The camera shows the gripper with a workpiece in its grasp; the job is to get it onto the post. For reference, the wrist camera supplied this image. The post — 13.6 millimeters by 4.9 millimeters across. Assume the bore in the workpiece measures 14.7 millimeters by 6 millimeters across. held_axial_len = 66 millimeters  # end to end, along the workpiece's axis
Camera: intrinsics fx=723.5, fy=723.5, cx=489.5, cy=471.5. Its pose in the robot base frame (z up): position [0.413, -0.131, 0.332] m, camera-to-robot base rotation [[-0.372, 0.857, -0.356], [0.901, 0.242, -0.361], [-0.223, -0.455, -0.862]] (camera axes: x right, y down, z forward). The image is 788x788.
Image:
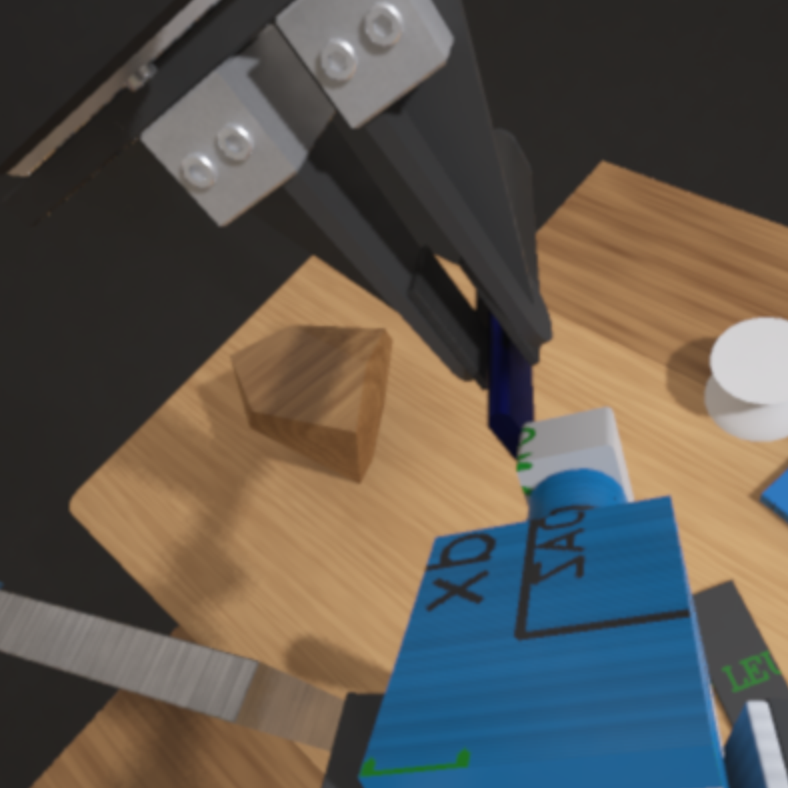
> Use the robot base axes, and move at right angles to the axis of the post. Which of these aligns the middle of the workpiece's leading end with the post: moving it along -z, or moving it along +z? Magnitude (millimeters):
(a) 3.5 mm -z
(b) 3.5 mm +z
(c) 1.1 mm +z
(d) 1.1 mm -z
a
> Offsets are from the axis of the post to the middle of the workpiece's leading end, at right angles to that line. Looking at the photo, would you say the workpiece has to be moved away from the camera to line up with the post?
Yes
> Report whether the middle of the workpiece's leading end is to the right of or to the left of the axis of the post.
right
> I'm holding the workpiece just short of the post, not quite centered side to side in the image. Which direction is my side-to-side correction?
Leftward.
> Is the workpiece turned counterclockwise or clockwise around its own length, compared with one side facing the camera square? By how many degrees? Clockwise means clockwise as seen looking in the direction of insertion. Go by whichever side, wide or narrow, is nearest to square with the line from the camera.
counterclockwise, 14°
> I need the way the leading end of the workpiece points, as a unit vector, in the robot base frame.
[-0.78, -0.32, -0.53]
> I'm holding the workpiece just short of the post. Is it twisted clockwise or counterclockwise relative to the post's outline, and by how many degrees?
Clockwise, 13 degrees.
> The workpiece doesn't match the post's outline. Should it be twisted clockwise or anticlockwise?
anticlockwise
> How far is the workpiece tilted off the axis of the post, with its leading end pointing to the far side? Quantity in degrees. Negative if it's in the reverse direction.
16
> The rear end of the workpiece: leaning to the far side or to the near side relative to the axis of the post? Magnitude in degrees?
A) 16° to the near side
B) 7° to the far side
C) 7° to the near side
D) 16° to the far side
A
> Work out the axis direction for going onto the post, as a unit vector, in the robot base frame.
[-0.87, -0.42, -0.27]
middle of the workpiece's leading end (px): [582, 476]
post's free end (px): [512, 438]
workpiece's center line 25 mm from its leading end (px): [580, 573]
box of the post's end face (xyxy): [486, 413, 536, 462]
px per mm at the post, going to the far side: 4.0
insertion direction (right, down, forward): [0.01, -0.72, 0.69]
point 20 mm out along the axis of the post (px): [514, 523]
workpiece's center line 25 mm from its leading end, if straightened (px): [597, 609]
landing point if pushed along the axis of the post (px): [575, 413]
